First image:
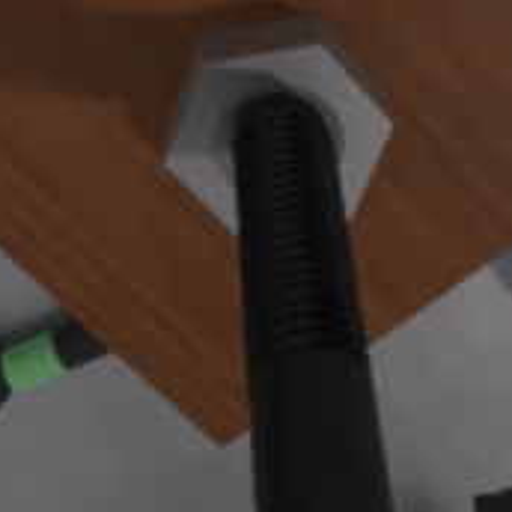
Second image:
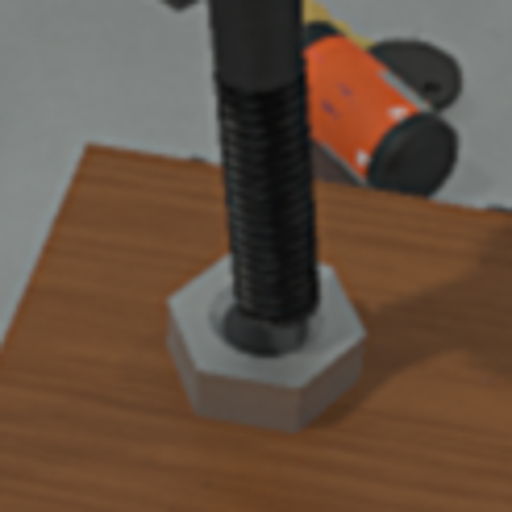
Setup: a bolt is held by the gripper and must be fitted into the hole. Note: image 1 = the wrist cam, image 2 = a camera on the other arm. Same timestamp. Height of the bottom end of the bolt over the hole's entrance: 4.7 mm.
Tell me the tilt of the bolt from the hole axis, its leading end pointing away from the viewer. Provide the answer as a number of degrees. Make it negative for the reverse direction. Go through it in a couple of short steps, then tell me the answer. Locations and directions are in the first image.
Leading end at (283, 144)
50 mm back along its center line: (323, 507)
If it were straight, that would be at (318, 437)
The difference has a component of 74.8 px away from the viewer
At about 9.48 px/mm, that's 74.8 / 9.48 = 7.9 mm
Its back end leans asin(7.9 / 50) = 9° that way, so its leading end points toward the viewer
=> -9
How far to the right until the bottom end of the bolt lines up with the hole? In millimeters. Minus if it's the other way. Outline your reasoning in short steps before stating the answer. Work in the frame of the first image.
Leading end at (283, 144), hole at (278, 144)
Gap along the axis ≈ 4.7 mm
Pushed straight in, it lands at (281, 125)
Its miss has a component of 4.6 px to the right
Scale that way ≈ 8.35 px/mm
Offset = 4.6 / 8.35 = 0.6 mm
=> -0.6
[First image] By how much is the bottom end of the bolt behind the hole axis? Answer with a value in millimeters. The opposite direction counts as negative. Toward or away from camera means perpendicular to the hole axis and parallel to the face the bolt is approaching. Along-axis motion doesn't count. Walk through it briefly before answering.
The first image: leading end at (283, 144), hole at (278, 144)
The second image: leading end at (278, 303), hole at (266, 316)
Let g be the gap along the axis, d the offset away from the first image's camera, and s the offset to the right in the first image
s ≈ 0.5 mm
In the first image it looks 0.0 mm out along the axis: 0.48 g + 0.88 d = 0.0
In the second image it looks 1.8 mm out along the axis: 0.7 g + 0.48 d - 0.53 s = 1.8
Solving: g = 4.7 mm, d = -2.6 mm
=> -2.6
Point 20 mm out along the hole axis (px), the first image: (288, 234)
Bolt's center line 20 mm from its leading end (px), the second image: (269, 183)
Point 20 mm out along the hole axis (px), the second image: (273, 209)
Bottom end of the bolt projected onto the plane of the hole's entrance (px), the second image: (276, 328)
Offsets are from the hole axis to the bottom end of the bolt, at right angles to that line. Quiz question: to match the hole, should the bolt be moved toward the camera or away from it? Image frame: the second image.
Away from it
